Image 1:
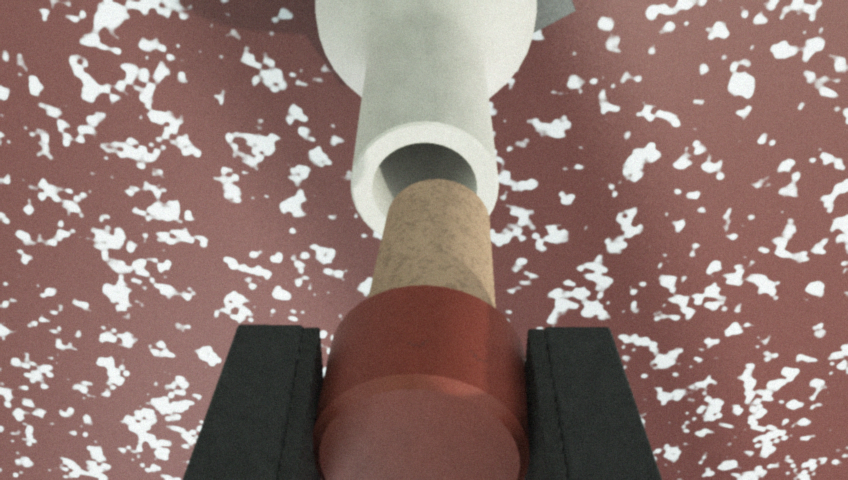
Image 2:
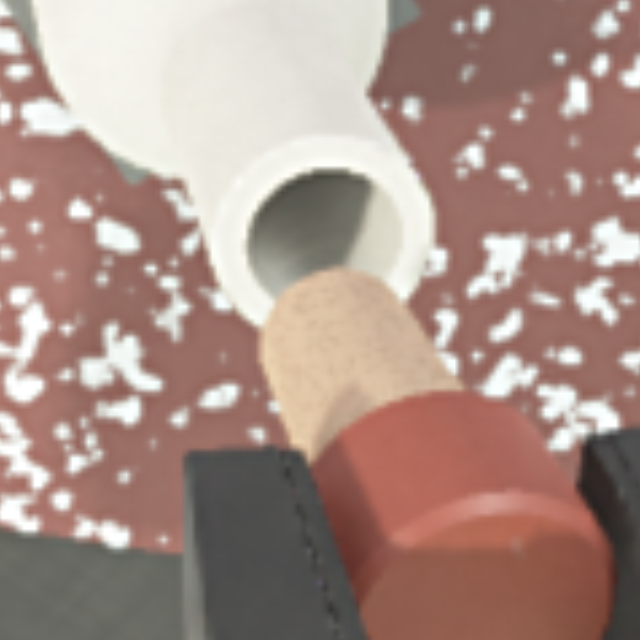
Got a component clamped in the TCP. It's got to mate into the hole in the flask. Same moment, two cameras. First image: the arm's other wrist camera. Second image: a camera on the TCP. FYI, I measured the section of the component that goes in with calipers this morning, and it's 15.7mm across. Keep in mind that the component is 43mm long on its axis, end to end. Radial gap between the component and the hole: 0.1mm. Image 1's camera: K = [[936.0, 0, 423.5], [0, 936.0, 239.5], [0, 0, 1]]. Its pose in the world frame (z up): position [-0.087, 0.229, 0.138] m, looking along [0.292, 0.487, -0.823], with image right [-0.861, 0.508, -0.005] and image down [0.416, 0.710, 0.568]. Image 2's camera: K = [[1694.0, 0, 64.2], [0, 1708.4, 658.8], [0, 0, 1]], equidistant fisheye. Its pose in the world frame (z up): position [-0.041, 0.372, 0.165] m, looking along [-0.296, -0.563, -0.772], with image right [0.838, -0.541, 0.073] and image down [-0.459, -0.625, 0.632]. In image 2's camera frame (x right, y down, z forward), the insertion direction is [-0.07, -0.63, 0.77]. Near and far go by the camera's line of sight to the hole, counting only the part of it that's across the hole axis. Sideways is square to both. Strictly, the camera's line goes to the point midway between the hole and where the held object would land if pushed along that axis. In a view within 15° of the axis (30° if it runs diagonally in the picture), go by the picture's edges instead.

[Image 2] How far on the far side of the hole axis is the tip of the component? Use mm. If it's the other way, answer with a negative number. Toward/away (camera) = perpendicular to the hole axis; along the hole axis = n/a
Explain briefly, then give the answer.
Image 2: tip at [334, 338], hole at [325, 241]
Image 1: tip at [438, 223], hole at [424, 188]
Let g be the gap along the axis, d the offset away from image 2's camera, and s the offset to the right in image 2
s ≈ -3.0 mm
In image 2 it looks 8.4 mm out along the axis: 0.47 g + 0.88 d + 0.02 s = 8.4
In image 1 it looks 4.7 mm out along the axis: 0.52 g - 0.78 d + 0.35 s = 4.7
Solving: g = 14.1 mm, d = 2.1 mm
=> 2.1

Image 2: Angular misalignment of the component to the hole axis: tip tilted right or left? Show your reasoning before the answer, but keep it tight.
Tip at [334, 338]
30 mm back along its center line: [431, 523]
If it were straight, that would be at [412, 524]
The difference has a component of 18.0 px right
At about 12.75 px/mm, that's 18.0 / 12.75 = 1.4 mm
Its tail end leans asin(1.4 / 30) = 3° that way, so its tip points left
=> Left

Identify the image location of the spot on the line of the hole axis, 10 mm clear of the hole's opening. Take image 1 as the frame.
[424, 225]

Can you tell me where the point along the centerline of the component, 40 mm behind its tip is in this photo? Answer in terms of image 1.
[420, 439]

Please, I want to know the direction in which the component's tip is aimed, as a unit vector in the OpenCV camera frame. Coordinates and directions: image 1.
[0.06, -0.57, 0.82]

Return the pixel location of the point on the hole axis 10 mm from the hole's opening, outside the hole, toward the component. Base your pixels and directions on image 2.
[346, 287]

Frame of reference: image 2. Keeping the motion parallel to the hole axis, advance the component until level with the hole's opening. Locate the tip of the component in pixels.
[305, 270]

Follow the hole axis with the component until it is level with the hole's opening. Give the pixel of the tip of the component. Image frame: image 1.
[437, 171]

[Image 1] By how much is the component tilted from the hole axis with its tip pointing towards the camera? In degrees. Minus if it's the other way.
0

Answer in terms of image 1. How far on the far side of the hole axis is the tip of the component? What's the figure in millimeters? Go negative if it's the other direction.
-3.0

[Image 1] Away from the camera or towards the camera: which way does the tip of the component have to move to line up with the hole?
Away
